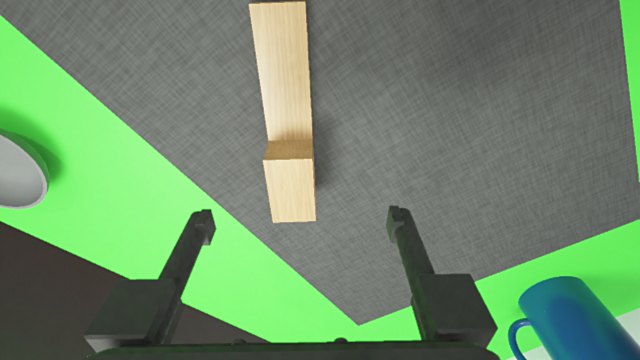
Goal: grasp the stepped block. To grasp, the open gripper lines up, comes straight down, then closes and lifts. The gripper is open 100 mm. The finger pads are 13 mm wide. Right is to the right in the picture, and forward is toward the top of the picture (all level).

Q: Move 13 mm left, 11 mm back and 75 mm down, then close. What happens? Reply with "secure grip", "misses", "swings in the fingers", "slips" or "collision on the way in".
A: secure grip

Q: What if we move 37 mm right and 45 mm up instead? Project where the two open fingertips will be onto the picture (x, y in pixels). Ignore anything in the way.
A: (269, 283) and (487, 279)

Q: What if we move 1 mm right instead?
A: (216, 218) and (388, 216)

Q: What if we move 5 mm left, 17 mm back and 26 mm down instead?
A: (222, 211) and (369, 209)

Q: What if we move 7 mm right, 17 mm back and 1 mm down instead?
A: (231, 239) and (393, 236)
